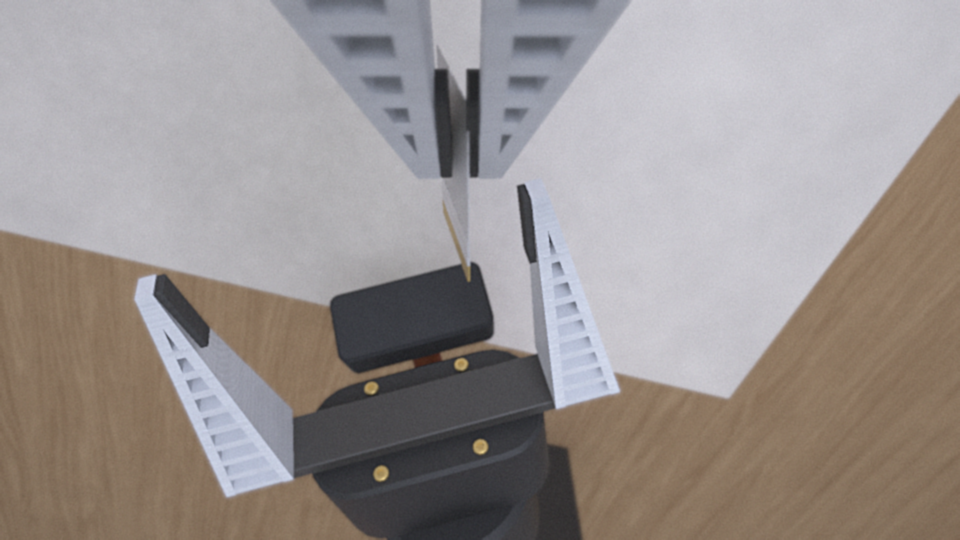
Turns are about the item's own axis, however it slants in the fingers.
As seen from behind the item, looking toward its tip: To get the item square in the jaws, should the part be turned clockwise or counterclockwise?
Clockwise
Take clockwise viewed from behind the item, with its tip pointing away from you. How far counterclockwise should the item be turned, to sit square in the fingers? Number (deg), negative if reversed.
-14
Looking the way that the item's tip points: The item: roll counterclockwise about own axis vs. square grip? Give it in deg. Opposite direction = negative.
14
